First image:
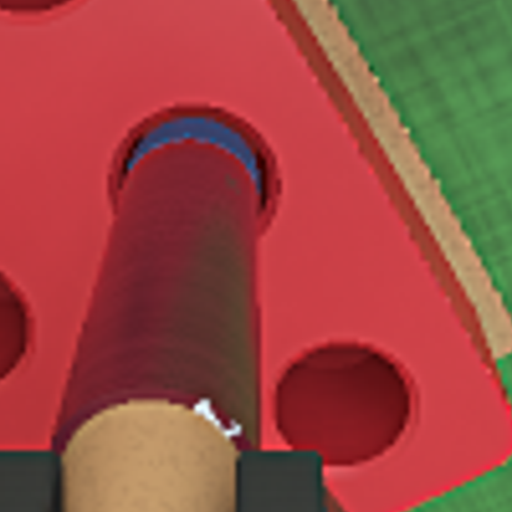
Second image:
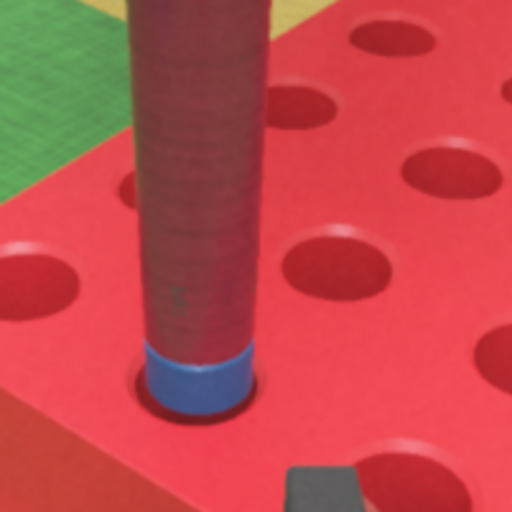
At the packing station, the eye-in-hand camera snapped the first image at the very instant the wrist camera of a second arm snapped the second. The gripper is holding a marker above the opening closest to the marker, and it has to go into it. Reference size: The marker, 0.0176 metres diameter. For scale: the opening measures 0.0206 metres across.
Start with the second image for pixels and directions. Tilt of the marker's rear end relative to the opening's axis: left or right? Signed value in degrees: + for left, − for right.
0
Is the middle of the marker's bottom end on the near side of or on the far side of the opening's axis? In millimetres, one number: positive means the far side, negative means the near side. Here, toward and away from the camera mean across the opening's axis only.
-1.3
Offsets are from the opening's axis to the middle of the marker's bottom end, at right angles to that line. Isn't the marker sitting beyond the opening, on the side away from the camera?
No
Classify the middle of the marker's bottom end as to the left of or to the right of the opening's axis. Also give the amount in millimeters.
Right, 0.5 mm
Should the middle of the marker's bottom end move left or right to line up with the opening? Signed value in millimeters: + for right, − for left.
-0.5
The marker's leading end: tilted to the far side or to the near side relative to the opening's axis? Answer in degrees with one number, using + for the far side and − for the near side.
0
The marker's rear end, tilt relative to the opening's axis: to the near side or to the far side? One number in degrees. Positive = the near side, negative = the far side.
0
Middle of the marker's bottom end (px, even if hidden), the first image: [193, 178]
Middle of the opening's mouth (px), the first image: [194, 187]
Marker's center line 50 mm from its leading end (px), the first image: [171, 333]
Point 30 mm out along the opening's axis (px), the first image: [182, 269]
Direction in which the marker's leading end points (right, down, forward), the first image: [0.00, -0.58, 0.81]
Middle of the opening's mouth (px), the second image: [196, 377]
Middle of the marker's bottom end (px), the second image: [199, 381]
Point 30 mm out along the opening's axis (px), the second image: [195, 219]
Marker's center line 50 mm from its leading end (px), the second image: [198, 86]
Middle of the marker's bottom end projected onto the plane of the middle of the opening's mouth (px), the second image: [199, 382]
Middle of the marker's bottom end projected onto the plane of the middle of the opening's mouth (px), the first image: [193, 177]
